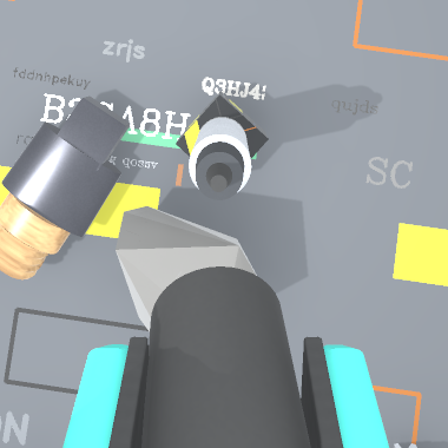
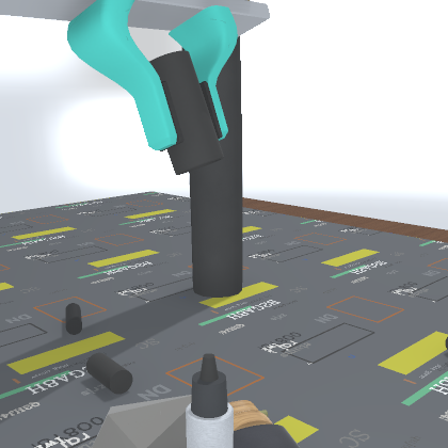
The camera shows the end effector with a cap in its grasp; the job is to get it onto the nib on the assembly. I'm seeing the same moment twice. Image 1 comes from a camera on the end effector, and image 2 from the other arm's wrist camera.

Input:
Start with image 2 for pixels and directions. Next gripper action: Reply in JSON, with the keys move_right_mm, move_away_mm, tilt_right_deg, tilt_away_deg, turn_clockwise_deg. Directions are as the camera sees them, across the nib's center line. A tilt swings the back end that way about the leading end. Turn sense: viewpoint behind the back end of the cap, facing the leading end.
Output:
{"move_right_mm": 2.3, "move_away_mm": -0.5, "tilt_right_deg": 19, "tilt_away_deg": -10, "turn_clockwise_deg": 0}
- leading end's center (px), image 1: (216, 319)
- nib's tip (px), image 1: (218, 183)
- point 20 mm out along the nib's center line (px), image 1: (216, 203)
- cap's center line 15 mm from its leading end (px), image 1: (224, 427)
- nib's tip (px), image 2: (208, 355)
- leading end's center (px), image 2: (200, 166)
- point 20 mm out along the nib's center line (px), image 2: (208, 307)
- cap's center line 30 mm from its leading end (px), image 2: (170, 80)
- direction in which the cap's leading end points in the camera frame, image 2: [0.33, 0.92, 0.19]
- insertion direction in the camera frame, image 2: [0.01, 0.93, 0.36]
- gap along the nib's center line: 72.3 mm
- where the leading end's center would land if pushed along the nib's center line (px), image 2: (202, 355)
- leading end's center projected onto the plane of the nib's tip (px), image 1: (222, 191)
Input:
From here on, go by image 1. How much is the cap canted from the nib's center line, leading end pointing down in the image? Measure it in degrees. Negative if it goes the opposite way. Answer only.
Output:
-21
